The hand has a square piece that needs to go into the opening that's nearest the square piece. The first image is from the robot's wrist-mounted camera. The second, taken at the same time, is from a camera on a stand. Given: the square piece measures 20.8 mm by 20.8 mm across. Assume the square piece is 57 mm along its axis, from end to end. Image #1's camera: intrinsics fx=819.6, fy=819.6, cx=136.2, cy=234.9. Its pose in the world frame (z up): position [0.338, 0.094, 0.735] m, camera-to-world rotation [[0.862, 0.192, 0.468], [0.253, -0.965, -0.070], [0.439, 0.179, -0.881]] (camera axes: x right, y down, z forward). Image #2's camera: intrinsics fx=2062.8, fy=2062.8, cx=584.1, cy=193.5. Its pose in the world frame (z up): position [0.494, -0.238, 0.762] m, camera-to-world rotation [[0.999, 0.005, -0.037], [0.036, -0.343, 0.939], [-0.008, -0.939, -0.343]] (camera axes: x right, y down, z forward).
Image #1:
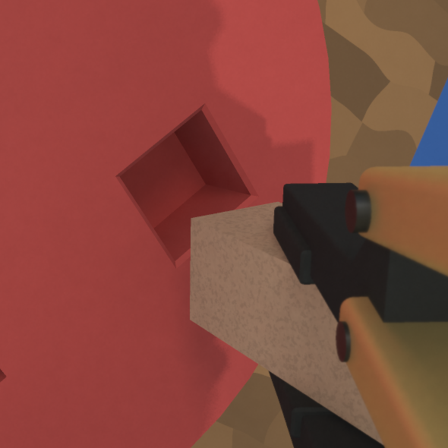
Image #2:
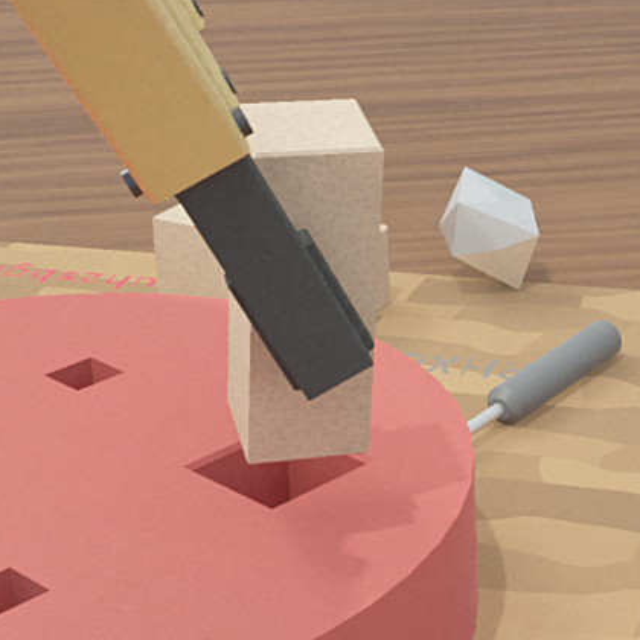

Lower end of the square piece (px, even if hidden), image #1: (232, 259)
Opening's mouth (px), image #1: (190, 186)
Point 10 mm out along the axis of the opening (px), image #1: (215, 193)
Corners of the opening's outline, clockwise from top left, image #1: (121, 177), (203, 109), (253, 195), (177, 262)
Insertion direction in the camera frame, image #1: [-0.44, -0.18, 0.88]
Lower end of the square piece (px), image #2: (297, 428)
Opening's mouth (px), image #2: (279, 462)
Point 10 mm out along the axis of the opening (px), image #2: (276, 413)
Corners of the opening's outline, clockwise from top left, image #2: (190, 466), (285, 423), (368, 459), (272, 505)
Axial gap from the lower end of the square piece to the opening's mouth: 13 mm
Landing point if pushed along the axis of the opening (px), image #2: (301, 494)
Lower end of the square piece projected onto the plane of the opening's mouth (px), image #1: (199, 246)
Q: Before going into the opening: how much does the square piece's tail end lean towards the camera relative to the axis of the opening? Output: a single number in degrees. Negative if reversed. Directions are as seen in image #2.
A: +5.6
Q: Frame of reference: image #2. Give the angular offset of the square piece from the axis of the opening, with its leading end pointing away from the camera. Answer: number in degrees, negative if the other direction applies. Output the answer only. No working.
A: +5.6
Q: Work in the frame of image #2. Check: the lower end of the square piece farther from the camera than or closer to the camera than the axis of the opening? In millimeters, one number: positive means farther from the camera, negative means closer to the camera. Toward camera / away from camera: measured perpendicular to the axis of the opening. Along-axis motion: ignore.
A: -13
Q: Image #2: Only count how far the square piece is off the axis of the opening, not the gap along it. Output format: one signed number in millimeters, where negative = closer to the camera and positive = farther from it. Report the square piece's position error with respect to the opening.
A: -13
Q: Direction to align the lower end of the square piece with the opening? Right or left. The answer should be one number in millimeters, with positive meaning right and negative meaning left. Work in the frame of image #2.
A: -4
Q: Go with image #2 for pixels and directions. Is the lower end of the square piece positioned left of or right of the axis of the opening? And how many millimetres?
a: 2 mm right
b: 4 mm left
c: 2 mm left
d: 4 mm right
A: d
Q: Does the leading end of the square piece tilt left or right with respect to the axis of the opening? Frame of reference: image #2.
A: Left
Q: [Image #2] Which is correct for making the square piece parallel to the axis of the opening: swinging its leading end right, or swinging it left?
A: Right
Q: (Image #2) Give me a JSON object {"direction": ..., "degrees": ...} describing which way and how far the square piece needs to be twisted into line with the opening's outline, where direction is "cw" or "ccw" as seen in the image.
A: {"direction": "ccw", "degrees": 30.6}
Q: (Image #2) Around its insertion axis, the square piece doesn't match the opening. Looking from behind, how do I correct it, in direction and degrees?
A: Counter-clockwise by 30.6°
